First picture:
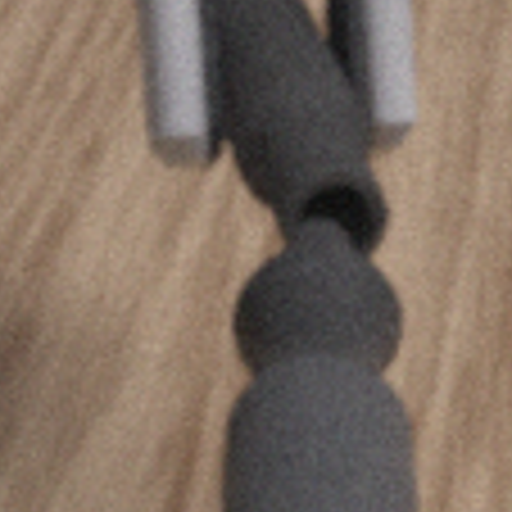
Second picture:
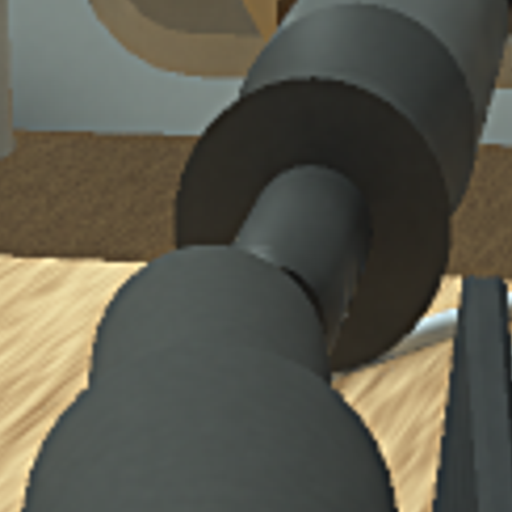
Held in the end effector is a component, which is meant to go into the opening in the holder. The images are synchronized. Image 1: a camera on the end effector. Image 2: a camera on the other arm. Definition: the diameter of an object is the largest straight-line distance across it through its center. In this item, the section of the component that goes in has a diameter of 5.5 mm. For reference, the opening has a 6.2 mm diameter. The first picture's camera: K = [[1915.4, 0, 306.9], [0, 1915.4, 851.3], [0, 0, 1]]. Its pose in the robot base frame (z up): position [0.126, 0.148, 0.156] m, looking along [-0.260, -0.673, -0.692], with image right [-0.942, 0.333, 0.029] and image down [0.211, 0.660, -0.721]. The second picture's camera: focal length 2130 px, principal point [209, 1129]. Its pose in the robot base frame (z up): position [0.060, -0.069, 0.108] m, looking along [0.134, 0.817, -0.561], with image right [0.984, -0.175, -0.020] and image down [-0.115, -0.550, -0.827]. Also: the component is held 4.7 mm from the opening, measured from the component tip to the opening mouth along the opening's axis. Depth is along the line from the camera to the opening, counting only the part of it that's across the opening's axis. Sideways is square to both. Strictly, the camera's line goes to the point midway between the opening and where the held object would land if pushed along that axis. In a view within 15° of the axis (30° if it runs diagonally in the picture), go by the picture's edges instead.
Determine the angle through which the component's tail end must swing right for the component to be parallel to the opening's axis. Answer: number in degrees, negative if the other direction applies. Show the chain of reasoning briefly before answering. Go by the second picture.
Leading end at [268, 324]
50 mm back along its center line: [390, 62]
If it were straight, that would be at [249, 53]
The difference has a component of 140.7 px right
At about 17.26 px/mm, that's 140.7 / 17.26 = 8.2 mm
Its tail end leans asin(8.2 / 50) = 9° that way, so its leading end points left
So: -9
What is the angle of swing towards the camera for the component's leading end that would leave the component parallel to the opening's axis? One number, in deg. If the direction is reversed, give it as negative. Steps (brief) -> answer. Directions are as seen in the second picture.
Leading end at [268, 324]
50 mm back along its center line: [390, 62]
If it were straight, that would be at [249, 53]
The difference has a component of 13.1 px farther from the camera
At about 19.05 px/mm, that's 13.1 / 19.05 = 0.7 mm
Its tail end leans asin(0.7 / 50) = 1° that way, so its leading end points closer to the camera
So: -1
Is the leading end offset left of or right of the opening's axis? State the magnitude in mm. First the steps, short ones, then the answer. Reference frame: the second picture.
Leading end at [268, 324], opening at [209, 366]
Gap along the axis ≈ 4.7 mm
Pushed straight in, it lands at [270, 363]
Its miss has a component of 61.0 px right
Scale that way ≈ 26.49 px/mm
Offset = 61.0 / 26.49 = 2.3 mm
So: right, 2.3 mm
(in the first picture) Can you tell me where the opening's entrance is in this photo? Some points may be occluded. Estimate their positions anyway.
[335, 223]
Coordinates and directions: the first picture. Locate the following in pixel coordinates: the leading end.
[316, 247]
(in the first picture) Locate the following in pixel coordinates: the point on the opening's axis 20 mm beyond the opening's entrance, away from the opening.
[383, 333]
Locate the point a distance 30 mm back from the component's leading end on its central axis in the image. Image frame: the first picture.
[318, 438]
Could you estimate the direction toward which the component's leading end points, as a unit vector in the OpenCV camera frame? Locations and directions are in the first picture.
[0.00, -0.66, 0.75]
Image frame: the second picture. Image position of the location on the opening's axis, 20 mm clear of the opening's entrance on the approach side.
[209, 220]
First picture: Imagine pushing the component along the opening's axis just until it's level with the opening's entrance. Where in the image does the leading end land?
[307, 224]
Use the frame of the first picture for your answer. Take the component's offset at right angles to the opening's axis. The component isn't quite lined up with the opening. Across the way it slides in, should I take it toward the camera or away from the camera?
away
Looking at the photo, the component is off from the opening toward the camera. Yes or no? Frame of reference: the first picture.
Yes
